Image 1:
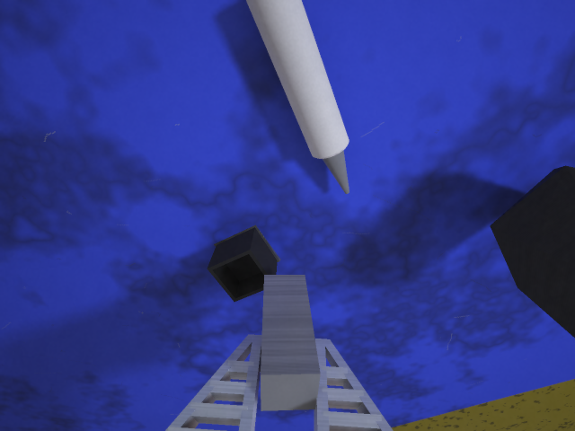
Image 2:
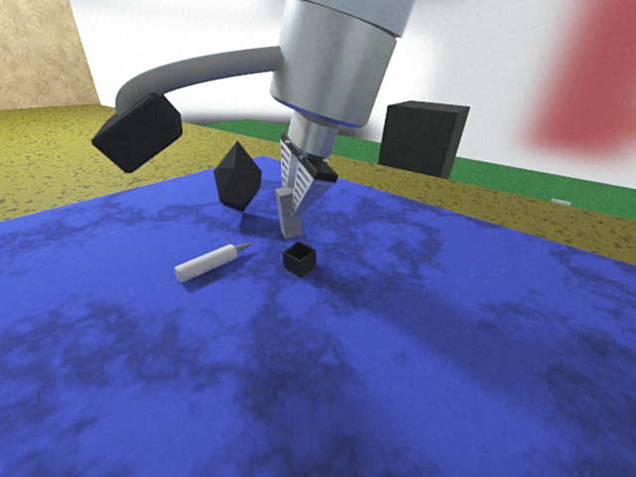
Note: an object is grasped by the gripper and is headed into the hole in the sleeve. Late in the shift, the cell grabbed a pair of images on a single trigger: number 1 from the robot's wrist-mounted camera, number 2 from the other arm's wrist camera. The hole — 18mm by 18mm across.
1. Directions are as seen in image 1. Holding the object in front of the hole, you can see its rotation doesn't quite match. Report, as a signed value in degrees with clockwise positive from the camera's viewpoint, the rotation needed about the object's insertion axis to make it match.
-29.7 degrees

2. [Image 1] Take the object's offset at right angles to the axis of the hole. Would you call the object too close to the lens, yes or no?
Yes

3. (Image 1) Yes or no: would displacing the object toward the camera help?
No

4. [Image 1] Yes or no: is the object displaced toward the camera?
Yes

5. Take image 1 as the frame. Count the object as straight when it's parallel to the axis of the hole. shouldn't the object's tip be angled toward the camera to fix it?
yes

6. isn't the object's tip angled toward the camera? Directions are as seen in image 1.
no

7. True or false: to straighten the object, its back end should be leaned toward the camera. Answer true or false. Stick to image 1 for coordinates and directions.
false

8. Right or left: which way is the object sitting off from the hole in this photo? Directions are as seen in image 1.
right

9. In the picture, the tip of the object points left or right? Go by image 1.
left

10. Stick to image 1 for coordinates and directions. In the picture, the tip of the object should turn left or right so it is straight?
right

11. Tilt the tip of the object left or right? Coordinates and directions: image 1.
Right
